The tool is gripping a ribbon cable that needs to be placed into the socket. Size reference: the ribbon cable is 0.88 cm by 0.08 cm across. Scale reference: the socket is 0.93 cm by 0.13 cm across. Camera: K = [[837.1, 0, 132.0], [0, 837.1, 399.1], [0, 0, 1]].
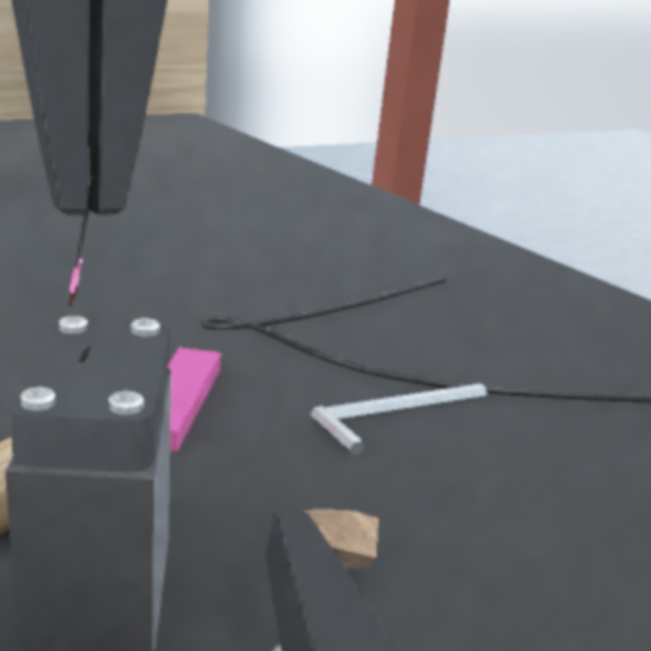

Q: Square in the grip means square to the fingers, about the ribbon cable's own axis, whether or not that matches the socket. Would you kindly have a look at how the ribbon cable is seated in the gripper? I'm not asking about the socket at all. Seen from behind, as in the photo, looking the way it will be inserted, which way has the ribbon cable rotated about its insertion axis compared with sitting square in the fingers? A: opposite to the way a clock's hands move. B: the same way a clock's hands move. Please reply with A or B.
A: B

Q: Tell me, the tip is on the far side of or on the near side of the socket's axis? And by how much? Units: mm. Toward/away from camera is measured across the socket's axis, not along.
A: Far side, 28.2 mm

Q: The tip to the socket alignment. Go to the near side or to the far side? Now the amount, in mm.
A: Near side, 28.2 mm

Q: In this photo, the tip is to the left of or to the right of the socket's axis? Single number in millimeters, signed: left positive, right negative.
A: +2.6

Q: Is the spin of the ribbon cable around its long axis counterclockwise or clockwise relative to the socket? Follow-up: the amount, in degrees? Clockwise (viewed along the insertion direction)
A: Counterclockwise, 2 degrees

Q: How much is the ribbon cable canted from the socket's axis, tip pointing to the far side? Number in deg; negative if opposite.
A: +1

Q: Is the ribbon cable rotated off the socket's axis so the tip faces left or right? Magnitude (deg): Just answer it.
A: Left, 11 degrees
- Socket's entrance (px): (85, 353)
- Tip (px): (72, 301)
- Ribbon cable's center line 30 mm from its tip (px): (91, 181)
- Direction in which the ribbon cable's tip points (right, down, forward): [-0.18, 0.88, 0.44]
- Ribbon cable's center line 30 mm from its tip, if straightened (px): (67, 178)
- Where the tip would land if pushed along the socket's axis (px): (72, 309)
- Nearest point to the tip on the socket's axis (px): (84, 343)
